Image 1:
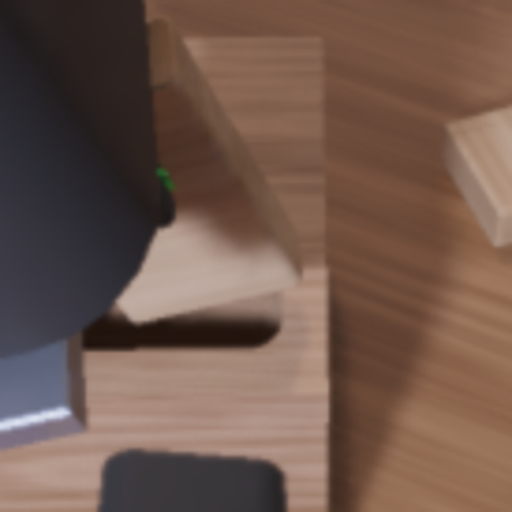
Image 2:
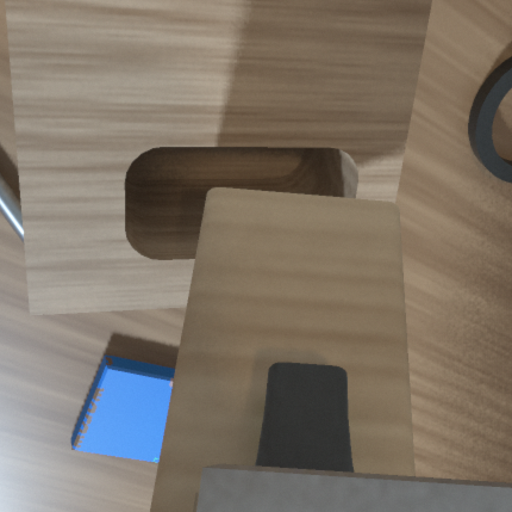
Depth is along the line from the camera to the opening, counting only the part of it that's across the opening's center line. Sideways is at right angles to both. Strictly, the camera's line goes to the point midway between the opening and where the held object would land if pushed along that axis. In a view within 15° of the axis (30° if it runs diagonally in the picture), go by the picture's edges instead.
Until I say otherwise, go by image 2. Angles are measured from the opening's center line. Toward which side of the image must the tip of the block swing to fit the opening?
Left
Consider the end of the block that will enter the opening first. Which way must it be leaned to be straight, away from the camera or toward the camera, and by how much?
Away from the camera, 6°
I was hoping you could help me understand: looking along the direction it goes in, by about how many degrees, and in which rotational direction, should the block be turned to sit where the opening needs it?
4° clockwise
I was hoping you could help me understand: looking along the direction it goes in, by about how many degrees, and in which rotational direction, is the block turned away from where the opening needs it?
4° counterclockwise
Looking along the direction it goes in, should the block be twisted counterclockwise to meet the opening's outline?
No.
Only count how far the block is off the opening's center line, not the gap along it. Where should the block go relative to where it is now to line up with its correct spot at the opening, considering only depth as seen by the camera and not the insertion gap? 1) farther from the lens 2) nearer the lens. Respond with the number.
2
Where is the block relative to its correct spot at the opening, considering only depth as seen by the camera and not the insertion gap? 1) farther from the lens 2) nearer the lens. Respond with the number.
1
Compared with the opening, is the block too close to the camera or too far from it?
Too far
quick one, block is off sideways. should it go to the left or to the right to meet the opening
to the left
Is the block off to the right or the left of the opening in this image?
The right
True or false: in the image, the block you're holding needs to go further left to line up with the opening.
True
